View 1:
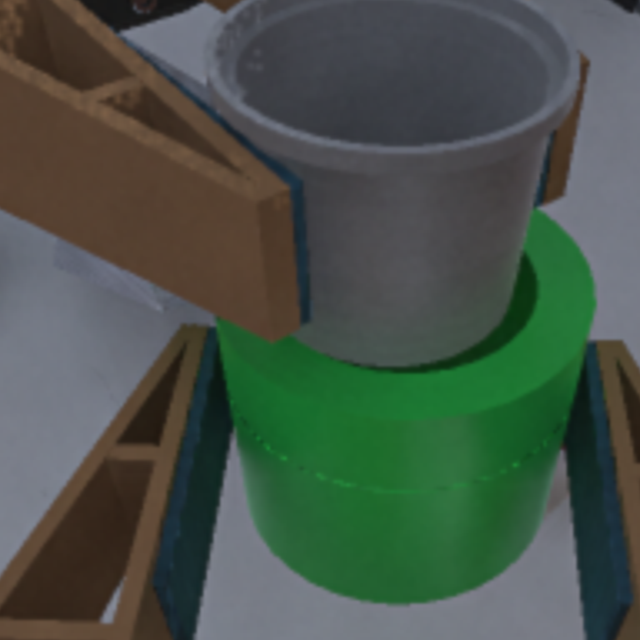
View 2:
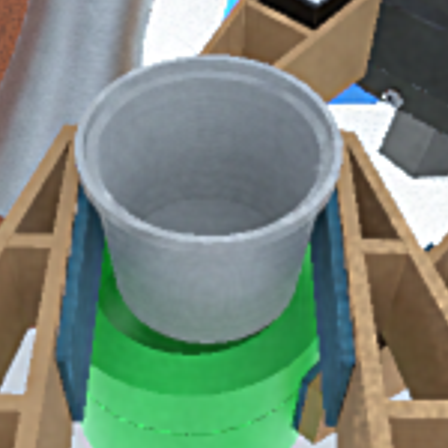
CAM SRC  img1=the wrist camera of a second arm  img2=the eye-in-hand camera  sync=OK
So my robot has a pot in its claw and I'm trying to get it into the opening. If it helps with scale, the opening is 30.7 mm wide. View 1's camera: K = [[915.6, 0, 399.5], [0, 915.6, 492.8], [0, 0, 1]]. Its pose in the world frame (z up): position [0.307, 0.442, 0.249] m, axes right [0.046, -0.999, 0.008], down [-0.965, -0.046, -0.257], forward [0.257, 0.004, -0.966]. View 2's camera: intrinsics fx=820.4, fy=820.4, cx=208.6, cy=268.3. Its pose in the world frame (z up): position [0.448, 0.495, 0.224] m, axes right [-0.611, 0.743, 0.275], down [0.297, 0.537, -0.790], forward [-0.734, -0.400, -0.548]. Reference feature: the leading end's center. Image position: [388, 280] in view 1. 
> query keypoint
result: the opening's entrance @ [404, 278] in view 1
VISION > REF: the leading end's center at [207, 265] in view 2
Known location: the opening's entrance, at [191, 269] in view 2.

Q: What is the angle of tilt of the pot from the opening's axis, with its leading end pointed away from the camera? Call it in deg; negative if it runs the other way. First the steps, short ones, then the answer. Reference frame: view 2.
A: If it were straight, the pot would be seen about 38° from end-on
It's seen about 38° from end-on
Its tail end leans 38 - 38 = 0°
Answer: 0
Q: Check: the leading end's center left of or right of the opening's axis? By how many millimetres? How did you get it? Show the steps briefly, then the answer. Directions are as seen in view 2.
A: Leading end at [207, 265], opening at [191, 269]
Gap along the axis ≈ 1.0 mm
Pushed straight in, it lands at [206, 269]
Its miss has a component of 15.4 px right
Scale that way ≈ 6.55 px/mm
Offset = 15.4 / 6.55 = 2.4 mm
Answer: right, 2.4 mm
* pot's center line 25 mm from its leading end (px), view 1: [392, 60]
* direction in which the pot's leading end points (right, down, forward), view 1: [-0.03, 0.62, 0.79]
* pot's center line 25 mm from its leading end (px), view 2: [208, 145]
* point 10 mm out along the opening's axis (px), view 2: [191, 226]
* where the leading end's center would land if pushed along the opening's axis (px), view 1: [388, 286]
